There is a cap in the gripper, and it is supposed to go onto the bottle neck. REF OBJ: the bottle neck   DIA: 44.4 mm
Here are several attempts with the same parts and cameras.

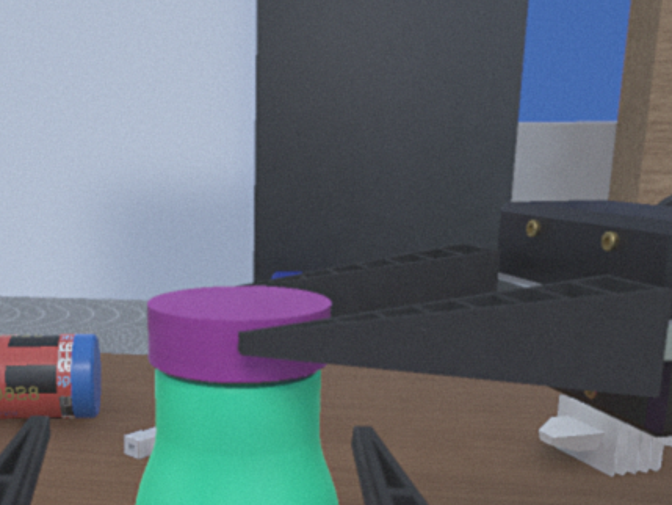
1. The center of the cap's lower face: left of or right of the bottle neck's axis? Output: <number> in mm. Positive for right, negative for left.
0
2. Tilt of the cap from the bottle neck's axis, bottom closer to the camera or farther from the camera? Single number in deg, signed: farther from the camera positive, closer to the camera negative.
0
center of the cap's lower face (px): (238,357)
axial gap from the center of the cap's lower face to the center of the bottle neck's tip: 2 mm

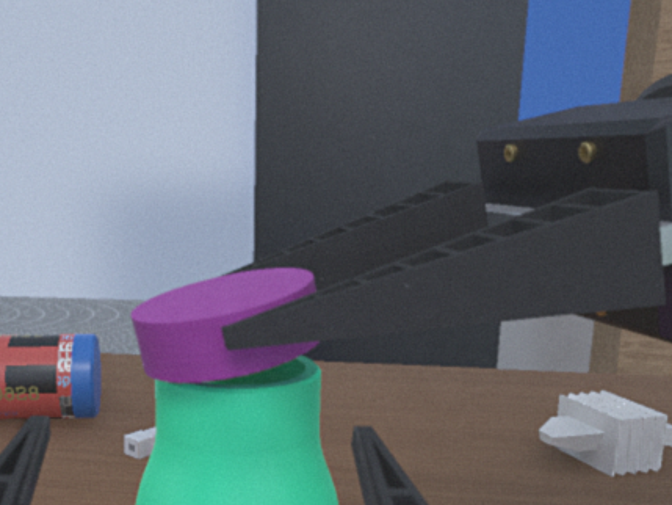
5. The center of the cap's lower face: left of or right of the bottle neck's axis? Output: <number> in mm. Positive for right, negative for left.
-1
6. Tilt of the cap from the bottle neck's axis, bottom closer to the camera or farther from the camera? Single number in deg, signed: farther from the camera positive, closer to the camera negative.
2
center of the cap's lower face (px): (233,349)
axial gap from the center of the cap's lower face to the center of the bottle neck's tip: 5 mm

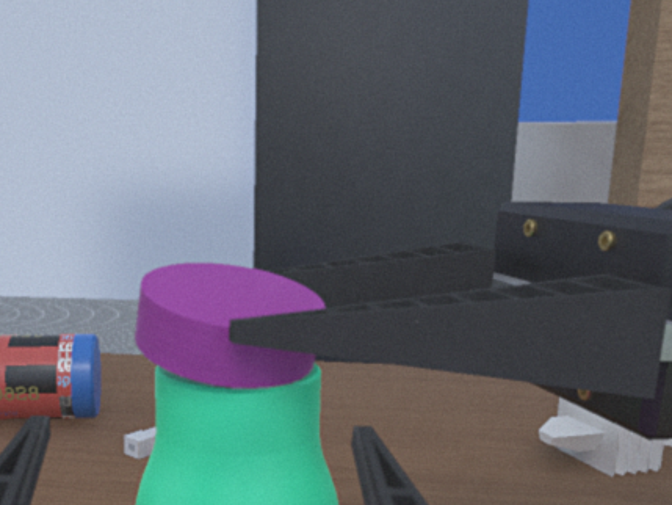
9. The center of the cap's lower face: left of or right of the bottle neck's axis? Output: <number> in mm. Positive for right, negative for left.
-4
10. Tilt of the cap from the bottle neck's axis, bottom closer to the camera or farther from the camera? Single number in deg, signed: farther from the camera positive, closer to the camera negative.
9
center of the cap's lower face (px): (224,347)
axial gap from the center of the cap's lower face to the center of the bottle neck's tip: 5 mm

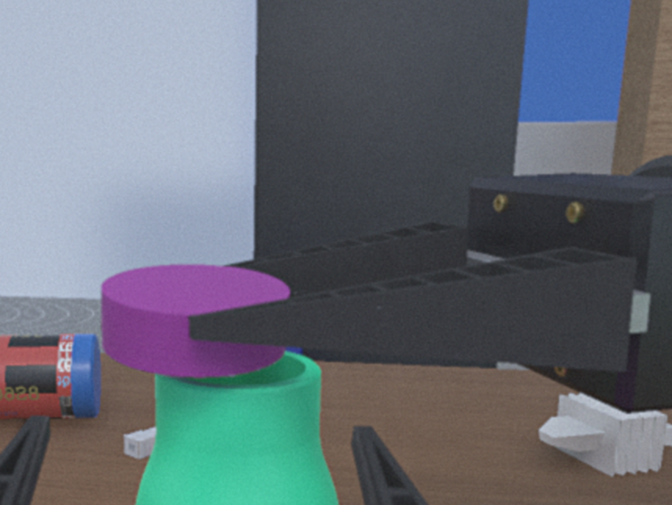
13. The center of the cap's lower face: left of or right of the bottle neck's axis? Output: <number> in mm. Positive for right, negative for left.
-12
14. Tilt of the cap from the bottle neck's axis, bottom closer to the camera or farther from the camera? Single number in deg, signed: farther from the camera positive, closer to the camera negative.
6
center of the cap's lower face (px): (193,343)
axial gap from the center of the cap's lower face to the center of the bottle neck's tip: 7 mm

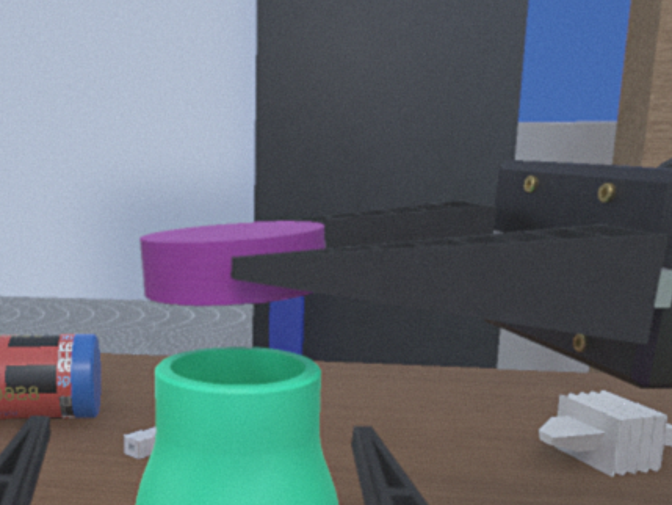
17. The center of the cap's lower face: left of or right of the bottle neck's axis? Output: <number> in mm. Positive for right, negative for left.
-1
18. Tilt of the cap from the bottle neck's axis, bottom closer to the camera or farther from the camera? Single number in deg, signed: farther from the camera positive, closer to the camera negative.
-1
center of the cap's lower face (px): (234,289)
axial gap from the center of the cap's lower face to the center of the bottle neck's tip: 20 mm

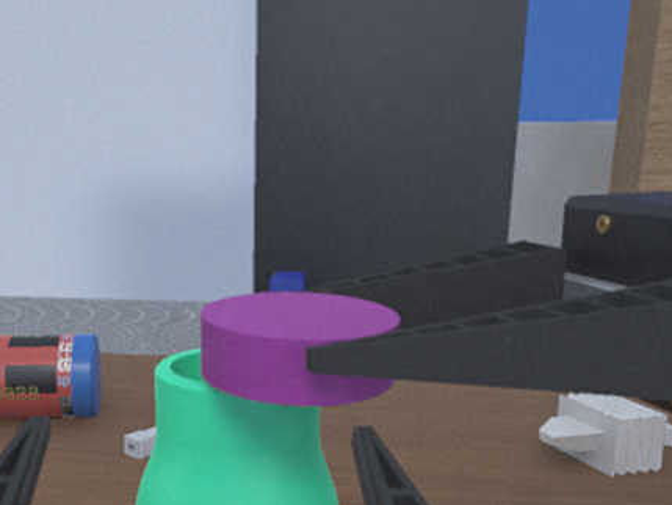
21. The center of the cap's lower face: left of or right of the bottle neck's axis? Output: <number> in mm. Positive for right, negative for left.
15
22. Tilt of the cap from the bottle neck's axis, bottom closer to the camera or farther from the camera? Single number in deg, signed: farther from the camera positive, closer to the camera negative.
2
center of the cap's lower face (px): (296,373)
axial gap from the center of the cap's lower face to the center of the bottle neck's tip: 2 mm

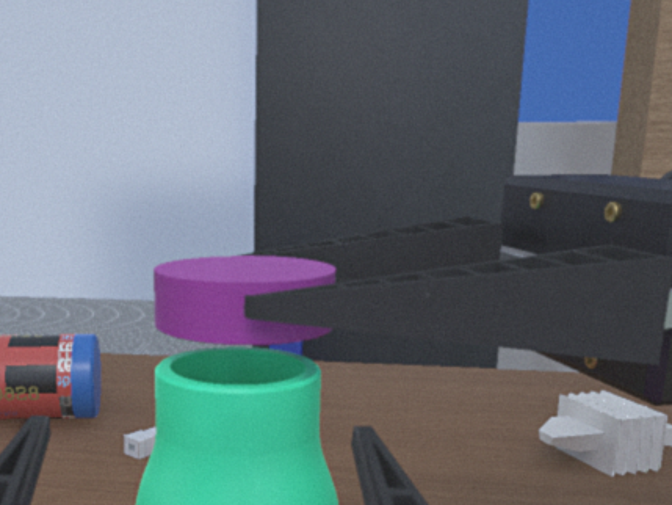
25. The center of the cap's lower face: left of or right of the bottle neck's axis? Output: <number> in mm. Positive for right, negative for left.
1
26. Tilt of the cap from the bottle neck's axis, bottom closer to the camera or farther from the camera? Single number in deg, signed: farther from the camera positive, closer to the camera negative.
0
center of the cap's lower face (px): (243,324)
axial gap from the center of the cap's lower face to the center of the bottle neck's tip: 10 mm

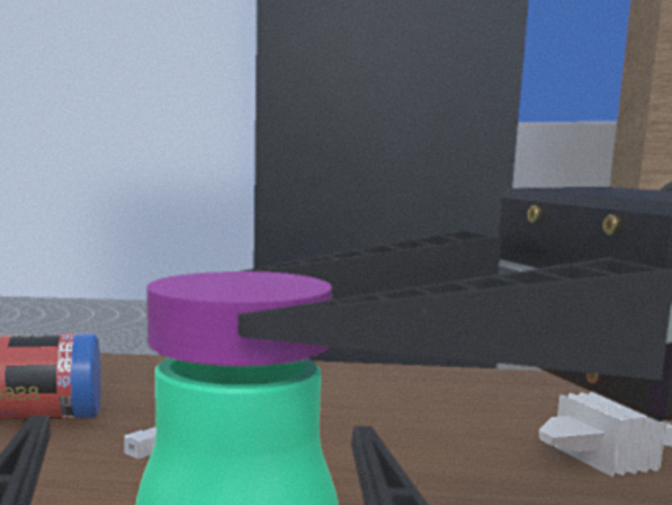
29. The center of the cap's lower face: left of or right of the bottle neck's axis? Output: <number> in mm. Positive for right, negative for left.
0
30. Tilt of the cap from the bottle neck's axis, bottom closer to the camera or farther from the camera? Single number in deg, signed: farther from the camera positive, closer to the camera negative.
0
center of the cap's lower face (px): (237,342)
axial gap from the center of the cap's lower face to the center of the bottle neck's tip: 6 mm
